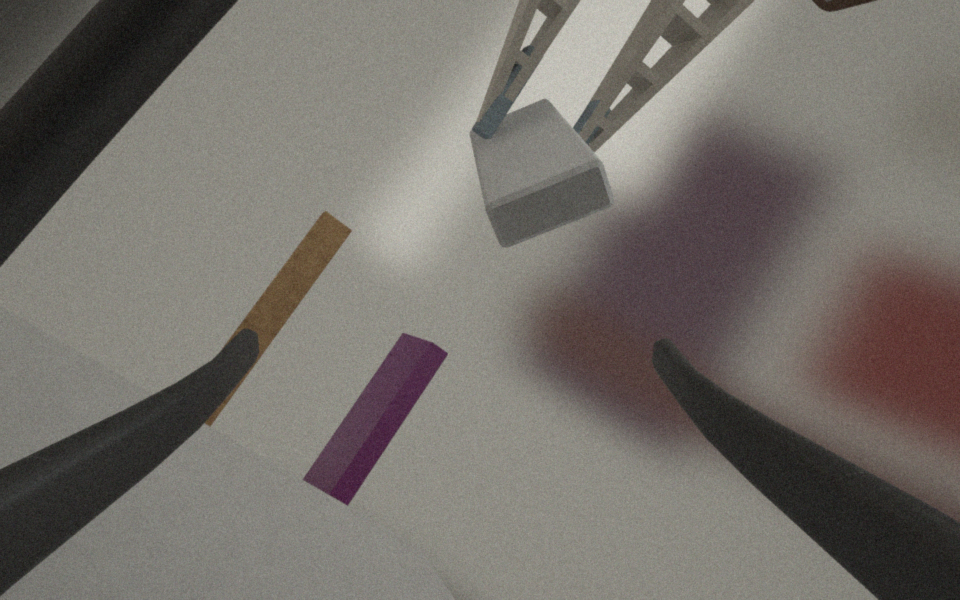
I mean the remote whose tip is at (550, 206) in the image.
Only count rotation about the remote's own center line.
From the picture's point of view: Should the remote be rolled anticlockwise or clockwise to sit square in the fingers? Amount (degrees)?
anticlockwise, 32 deg

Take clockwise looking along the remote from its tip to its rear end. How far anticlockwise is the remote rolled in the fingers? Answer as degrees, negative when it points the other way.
-32

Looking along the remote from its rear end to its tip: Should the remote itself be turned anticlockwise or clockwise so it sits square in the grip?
clockwise
